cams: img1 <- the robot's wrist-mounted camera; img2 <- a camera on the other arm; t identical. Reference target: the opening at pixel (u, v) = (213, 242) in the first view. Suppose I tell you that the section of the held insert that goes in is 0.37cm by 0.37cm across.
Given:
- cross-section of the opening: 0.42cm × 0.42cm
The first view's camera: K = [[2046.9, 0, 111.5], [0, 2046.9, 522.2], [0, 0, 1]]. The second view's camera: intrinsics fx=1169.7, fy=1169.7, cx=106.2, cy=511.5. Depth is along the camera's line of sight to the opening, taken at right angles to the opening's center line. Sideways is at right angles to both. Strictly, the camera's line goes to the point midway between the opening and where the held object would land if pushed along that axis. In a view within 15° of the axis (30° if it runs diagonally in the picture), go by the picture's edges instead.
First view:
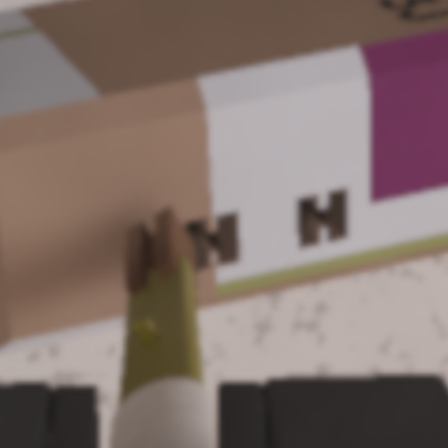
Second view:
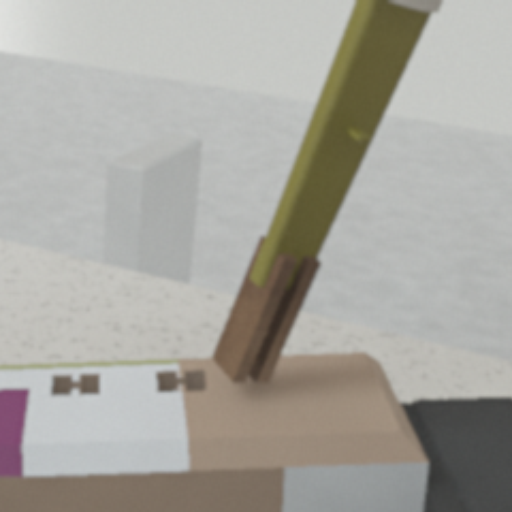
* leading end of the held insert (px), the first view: [160, 236]
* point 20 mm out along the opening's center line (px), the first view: [318, 356]
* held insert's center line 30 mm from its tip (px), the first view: [161, 415]
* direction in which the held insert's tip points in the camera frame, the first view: [0.02, -0.49, 0.87]
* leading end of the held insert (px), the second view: [239, 371]
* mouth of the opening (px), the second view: [181, 380]
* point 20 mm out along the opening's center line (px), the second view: [180, 141]
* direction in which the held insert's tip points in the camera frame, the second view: [-0.29, 0.78, 0.56]
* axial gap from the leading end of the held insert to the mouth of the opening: 1.7 mm
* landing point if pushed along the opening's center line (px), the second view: [239, 390]
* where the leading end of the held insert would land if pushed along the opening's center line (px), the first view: [153, 227]
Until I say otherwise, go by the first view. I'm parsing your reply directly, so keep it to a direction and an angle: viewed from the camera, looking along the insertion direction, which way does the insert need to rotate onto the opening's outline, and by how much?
clockwise 26°
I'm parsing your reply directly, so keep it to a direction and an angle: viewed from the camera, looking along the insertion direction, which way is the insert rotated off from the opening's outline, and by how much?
counterclockwise 26°
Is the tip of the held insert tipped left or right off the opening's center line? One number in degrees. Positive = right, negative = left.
14
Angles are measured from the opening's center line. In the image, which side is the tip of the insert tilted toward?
Right
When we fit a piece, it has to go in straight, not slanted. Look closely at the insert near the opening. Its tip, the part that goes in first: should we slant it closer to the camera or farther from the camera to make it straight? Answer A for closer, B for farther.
A
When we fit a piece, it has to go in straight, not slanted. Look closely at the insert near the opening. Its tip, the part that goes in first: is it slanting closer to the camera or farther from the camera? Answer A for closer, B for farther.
B
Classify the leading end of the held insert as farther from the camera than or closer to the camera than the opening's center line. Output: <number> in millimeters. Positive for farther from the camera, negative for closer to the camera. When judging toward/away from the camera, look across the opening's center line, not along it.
-4.5
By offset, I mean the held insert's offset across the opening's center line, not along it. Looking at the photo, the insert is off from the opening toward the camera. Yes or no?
Yes
